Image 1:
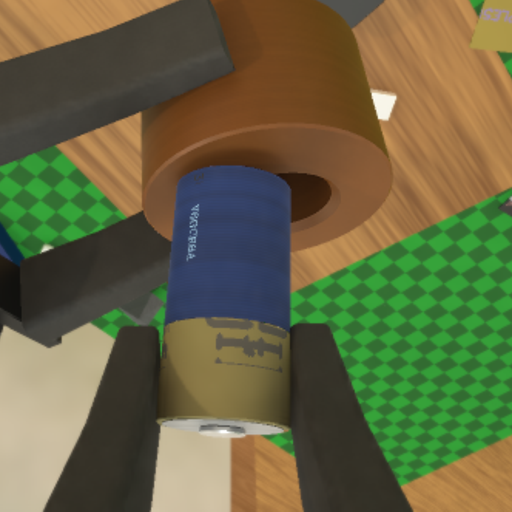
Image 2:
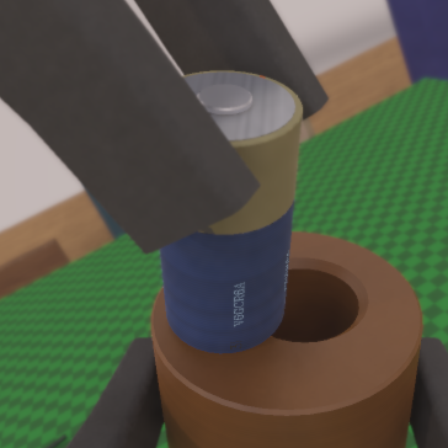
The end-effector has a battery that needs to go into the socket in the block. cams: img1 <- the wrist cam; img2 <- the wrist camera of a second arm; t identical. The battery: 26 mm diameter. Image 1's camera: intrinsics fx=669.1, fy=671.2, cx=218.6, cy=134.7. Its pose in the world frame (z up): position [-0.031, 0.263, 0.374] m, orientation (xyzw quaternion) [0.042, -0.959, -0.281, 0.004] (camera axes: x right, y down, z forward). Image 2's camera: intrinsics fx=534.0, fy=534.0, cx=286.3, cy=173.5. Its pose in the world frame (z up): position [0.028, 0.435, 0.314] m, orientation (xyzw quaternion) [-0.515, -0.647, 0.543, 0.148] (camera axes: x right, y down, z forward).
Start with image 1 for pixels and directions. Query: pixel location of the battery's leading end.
[233, 189]
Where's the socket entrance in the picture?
[279, 206]
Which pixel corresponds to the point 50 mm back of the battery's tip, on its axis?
[222, 427]
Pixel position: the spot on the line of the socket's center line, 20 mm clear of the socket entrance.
[291, 281]
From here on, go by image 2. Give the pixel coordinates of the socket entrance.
[302, 295]
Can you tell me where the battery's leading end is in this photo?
[226, 304]
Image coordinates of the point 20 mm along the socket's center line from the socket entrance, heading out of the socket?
[303, 221]
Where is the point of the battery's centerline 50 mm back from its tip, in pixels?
[224, 102]
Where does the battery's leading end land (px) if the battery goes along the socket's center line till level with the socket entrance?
[226, 313]
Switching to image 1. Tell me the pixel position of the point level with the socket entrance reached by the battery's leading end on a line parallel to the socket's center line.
[232, 180]
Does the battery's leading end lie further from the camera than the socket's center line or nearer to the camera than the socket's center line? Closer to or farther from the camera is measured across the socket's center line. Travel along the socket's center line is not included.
Nearer
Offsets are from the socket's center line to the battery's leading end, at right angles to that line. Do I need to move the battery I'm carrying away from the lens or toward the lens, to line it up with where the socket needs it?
I need to move it away from the lens.
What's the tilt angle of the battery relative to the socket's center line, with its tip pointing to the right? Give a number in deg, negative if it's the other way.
8.4
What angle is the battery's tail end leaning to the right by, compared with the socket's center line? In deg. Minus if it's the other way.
-8.4
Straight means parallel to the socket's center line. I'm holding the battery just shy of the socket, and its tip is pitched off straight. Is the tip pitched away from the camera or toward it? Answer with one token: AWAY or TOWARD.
TOWARD
